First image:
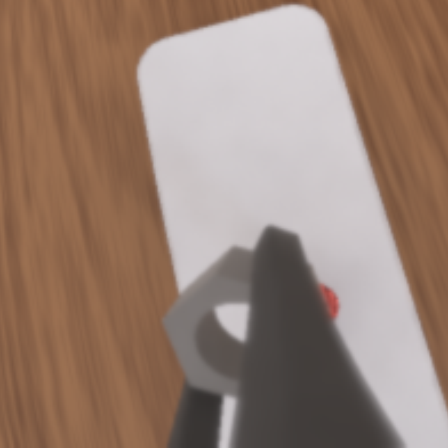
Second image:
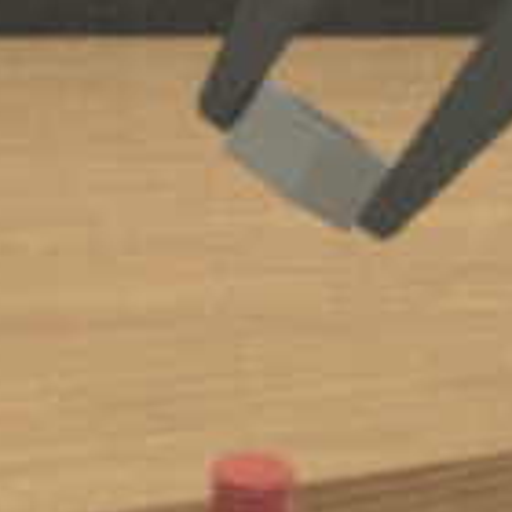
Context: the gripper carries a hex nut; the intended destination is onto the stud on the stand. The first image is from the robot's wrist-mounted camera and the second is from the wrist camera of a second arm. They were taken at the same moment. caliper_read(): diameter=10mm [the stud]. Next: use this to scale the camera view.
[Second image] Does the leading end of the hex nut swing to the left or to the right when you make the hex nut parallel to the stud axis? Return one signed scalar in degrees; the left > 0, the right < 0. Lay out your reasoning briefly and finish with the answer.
Leading end at (284, 186)
10 mm back along its center line: (335, 109)
If it were straight, that would be at (289, 95)
The difference has a component of 46.7 px to the right
At about 9.31 px/mm, that's 46.7 / 9.31 = 5.0 mm
Its tail end leans asin(5.0 / 10) = 30° that way, so its leading end points to the left
Answer: -30
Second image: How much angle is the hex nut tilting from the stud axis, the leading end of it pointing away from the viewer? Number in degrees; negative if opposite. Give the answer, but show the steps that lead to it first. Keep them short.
If it were straight, the hex nut would be seen about 77° from end-on
It's seen about 83° from end-on
Its tail end leans 83 - 77 = 6° away from the viewer, so its leading end points toward the viewer
Answer: -6
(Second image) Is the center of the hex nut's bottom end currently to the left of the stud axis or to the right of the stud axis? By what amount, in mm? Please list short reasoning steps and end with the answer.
Leading end at (284, 186), stud at (254, 467)
Gap along the axis ≈ 32.7 mm
Pushed straight on, it lands at (269, 468)
Its miss has a component of 15.3 px to the right
Scale that way ≈ 8.76 px/mm
Offset = 15.3 / 8.76 = 1.7 mm
Answer: 1.7 mm right
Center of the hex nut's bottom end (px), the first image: (259, 309)
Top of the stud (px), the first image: (297, 303)
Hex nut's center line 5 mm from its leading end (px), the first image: (250, 329)
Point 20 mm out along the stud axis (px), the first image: (279, 299)
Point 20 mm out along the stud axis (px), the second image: (262, 298)
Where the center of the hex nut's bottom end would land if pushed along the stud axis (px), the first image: (293, 313)
